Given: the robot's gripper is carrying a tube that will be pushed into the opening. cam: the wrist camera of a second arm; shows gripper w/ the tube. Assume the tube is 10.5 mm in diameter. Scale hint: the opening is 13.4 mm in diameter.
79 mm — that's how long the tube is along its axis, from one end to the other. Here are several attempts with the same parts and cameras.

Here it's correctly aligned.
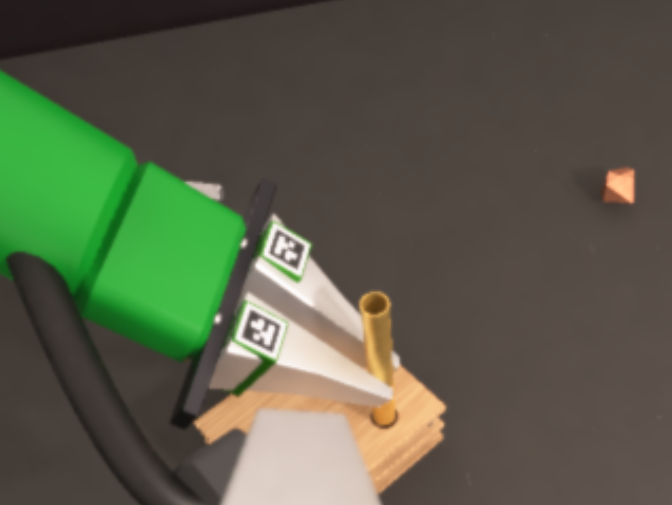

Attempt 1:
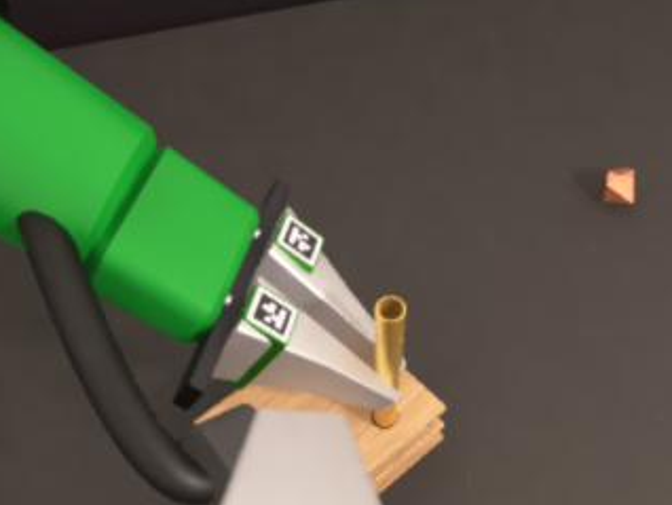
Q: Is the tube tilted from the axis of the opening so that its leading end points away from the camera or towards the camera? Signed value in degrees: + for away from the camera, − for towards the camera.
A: 1.8

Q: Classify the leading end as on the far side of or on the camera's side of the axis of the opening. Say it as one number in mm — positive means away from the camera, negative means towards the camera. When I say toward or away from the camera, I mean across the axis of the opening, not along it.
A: -2.6

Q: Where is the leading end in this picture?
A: (385, 416)

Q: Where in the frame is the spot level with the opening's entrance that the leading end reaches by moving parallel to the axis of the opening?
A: (385, 421)

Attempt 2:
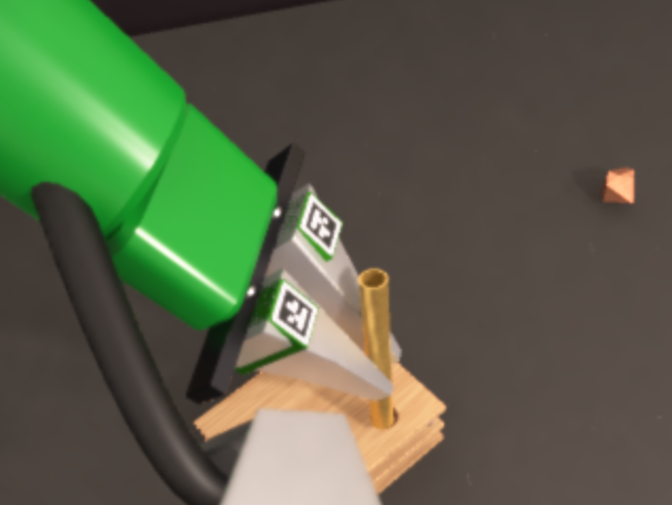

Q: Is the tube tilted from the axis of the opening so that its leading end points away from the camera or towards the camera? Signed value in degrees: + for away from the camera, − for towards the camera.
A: -10.2

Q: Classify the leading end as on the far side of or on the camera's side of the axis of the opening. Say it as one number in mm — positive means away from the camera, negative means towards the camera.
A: -4.5

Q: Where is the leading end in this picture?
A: (382, 420)

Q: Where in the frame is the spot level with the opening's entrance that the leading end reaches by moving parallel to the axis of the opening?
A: (382, 424)

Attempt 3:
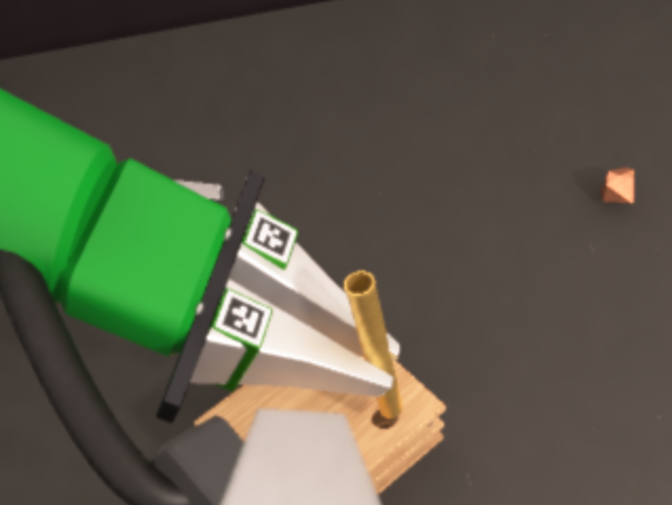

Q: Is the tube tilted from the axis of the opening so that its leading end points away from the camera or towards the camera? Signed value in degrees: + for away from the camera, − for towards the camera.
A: -2.7

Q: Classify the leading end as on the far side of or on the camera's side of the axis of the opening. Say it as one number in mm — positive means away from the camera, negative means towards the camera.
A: -2.7

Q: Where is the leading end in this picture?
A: (391, 408)

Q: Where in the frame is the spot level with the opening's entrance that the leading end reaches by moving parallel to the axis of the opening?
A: (392, 420)

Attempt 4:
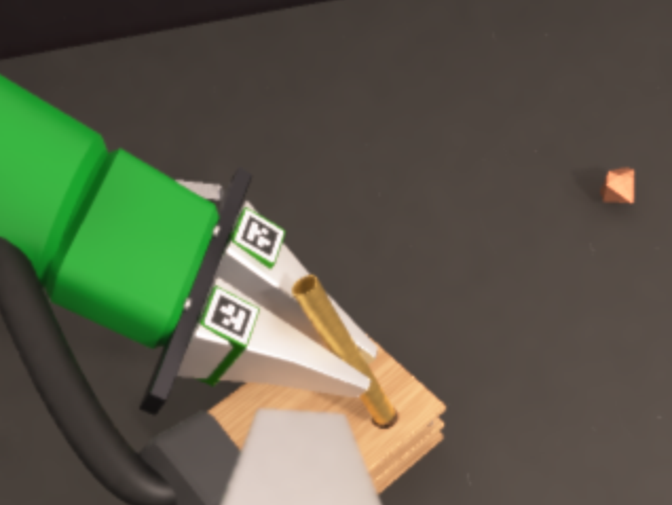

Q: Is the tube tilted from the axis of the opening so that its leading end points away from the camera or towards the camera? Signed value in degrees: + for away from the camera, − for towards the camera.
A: -10.4

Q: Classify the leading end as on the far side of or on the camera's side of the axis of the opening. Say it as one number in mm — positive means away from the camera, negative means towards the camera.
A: -1.8

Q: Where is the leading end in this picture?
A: (384, 414)

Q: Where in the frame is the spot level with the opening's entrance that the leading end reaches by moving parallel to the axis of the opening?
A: (384, 419)

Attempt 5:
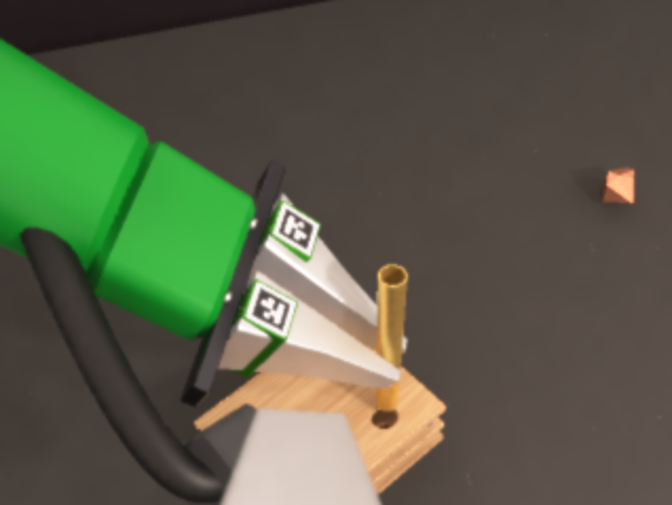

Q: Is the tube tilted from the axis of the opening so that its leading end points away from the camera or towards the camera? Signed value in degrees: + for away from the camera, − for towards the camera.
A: -3.4

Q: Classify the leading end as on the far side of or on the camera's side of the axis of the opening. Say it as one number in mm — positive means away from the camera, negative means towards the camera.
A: 6.0

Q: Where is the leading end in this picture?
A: (386, 401)

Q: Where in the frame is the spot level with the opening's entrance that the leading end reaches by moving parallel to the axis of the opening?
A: (387, 404)

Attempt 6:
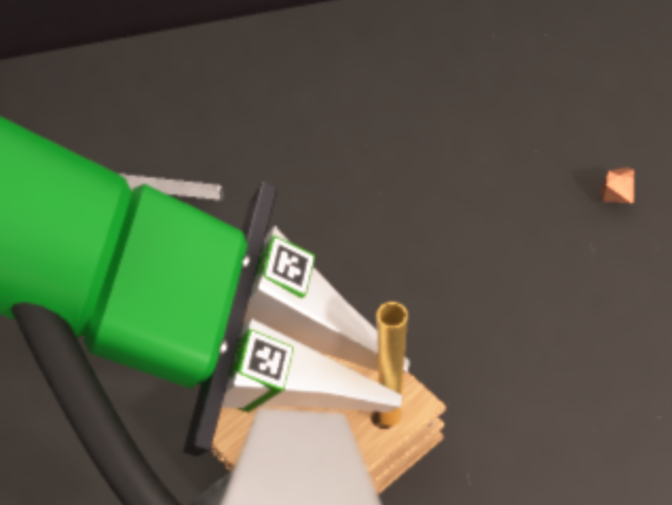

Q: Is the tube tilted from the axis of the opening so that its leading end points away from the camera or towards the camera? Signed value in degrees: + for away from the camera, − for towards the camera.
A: 3.3

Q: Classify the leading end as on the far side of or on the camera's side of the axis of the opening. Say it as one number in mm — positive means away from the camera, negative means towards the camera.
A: -0.8

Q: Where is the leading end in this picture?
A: (390, 415)

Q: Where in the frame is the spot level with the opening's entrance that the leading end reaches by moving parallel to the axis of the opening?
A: (390, 417)
